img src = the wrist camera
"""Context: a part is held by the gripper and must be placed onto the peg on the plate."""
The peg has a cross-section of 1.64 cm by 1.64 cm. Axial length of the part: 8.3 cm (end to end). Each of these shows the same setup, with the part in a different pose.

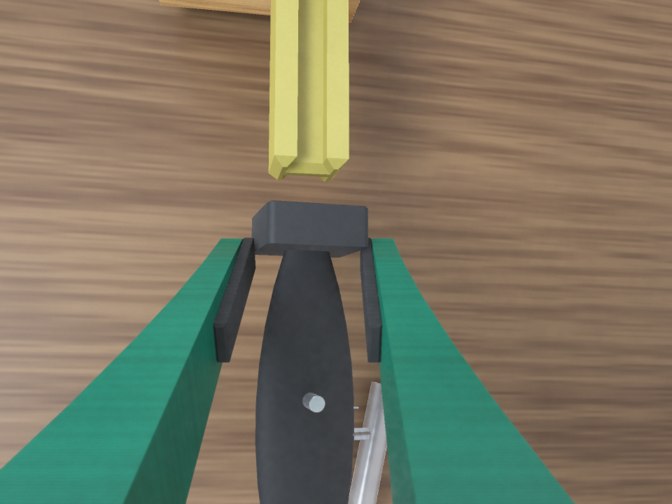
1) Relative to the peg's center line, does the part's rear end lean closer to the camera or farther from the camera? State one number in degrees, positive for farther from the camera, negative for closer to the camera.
0

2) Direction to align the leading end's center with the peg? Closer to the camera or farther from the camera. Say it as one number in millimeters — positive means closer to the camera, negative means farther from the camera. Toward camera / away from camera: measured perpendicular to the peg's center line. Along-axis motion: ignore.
-2

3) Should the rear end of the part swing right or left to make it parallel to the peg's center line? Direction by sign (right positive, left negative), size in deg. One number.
0

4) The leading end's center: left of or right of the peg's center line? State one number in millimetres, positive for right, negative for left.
0

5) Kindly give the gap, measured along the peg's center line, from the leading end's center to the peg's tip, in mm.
9 mm

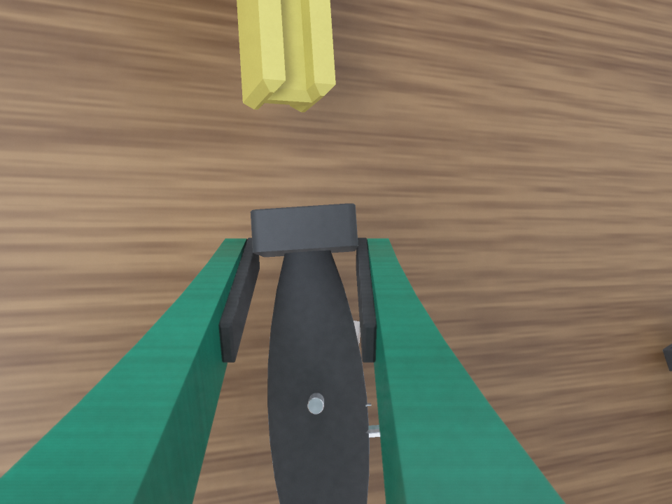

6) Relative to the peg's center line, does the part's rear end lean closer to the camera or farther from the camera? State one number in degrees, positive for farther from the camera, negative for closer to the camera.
0

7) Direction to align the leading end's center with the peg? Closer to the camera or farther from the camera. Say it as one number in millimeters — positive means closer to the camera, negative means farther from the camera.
+2

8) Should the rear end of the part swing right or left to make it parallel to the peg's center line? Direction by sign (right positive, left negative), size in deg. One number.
0

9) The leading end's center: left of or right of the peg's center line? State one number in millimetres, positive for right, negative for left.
+2

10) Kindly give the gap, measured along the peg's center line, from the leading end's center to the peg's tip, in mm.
25 mm

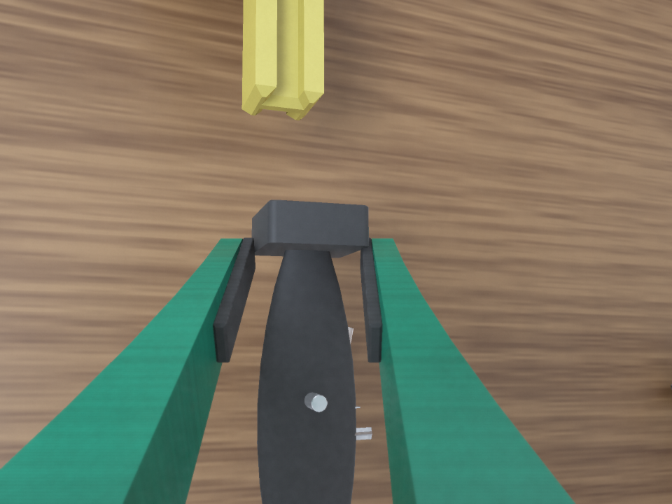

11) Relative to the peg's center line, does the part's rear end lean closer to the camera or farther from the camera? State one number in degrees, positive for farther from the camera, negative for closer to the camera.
0

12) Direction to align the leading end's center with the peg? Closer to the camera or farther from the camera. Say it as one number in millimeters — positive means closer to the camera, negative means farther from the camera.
-7

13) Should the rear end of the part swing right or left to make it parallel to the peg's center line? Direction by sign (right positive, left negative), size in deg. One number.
0

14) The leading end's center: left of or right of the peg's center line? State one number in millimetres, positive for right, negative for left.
+6

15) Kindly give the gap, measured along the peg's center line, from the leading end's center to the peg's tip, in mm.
27 mm

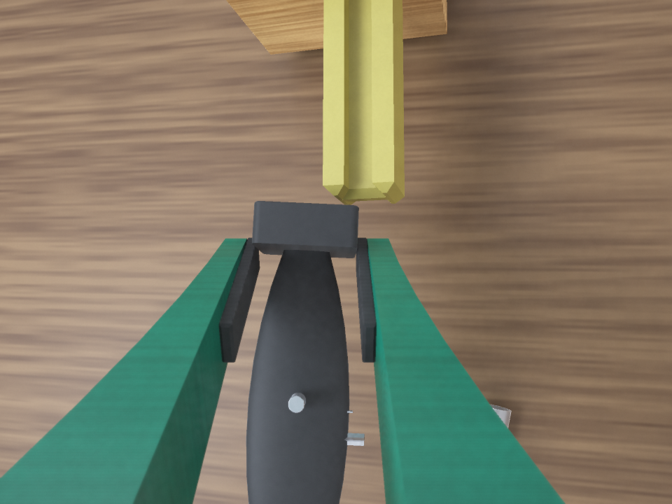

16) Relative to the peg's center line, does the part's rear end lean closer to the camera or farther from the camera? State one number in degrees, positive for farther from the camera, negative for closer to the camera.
0

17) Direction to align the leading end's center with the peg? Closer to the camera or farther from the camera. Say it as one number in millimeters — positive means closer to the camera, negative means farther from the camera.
-6

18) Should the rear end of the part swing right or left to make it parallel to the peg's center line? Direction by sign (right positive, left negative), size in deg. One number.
+2

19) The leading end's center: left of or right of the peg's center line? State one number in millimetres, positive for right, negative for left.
-13

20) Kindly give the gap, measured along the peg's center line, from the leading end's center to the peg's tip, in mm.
4 mm

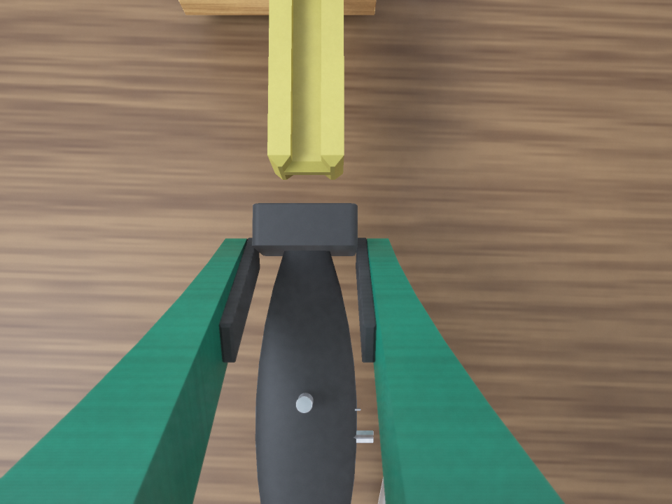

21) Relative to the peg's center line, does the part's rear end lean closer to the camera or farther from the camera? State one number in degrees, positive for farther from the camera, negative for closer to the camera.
0

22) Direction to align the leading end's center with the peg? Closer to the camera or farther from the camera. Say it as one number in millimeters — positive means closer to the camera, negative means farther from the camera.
0

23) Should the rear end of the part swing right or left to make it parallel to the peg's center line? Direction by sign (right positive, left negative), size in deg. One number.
0

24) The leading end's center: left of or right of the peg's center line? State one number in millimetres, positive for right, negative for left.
0

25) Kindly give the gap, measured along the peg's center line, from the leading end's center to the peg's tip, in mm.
9 mm

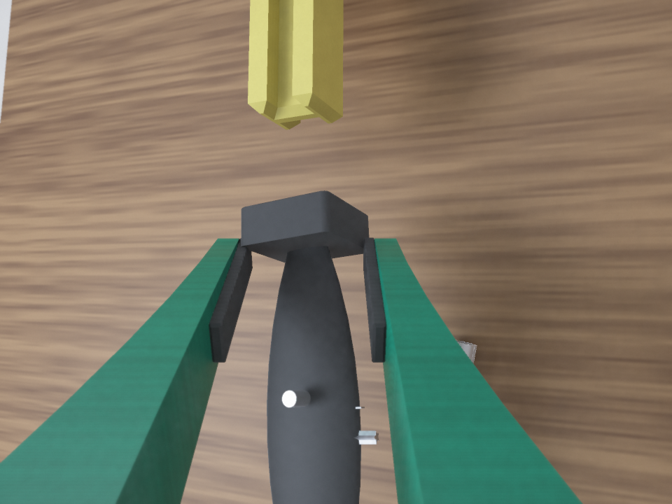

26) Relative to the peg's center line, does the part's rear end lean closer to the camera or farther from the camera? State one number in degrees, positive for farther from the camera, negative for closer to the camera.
-7

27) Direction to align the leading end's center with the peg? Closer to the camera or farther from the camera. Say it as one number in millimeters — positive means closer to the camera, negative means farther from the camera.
-1

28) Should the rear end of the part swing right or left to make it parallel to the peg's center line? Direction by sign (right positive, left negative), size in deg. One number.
-2

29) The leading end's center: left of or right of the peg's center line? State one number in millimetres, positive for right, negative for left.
+3

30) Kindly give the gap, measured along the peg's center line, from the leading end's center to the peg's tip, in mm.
22 mm

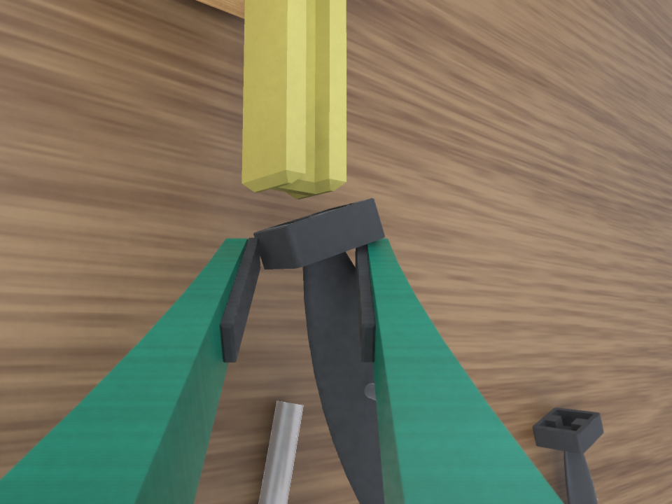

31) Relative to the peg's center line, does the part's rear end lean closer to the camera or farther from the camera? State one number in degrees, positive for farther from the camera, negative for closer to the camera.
+11

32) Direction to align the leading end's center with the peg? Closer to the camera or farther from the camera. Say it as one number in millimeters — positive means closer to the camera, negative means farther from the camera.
+2

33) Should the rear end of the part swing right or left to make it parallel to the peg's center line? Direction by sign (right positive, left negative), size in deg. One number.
-17

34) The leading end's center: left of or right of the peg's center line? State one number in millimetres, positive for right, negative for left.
+4

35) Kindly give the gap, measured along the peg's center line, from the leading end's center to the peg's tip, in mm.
5 mm

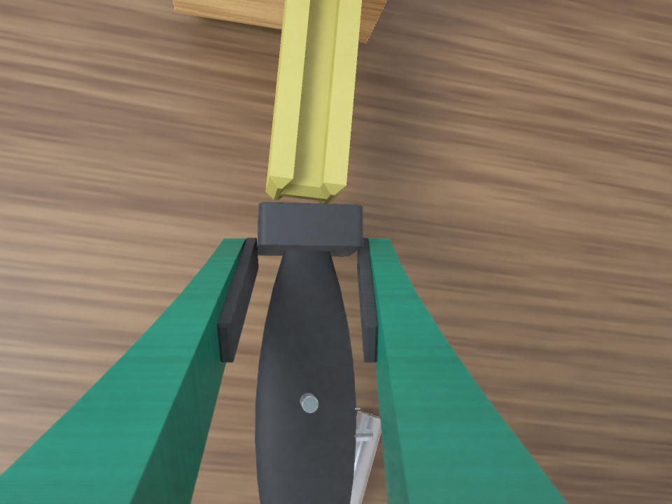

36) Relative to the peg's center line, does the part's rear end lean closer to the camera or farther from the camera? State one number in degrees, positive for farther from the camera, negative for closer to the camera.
+1

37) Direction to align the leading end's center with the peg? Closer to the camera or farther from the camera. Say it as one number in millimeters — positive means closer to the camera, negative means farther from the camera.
+1

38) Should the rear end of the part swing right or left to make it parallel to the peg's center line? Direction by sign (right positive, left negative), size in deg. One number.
-5

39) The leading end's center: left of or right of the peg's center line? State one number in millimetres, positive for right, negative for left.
+1

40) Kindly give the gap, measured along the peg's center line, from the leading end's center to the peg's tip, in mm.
3 mm
